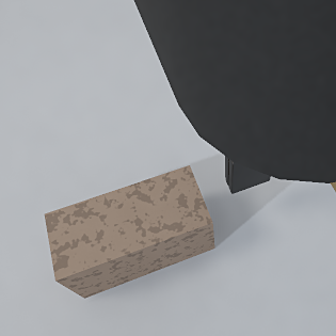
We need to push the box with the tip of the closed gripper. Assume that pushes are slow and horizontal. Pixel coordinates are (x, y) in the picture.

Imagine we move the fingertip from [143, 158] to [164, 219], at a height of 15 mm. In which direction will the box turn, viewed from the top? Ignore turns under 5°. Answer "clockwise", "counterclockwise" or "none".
clockwise
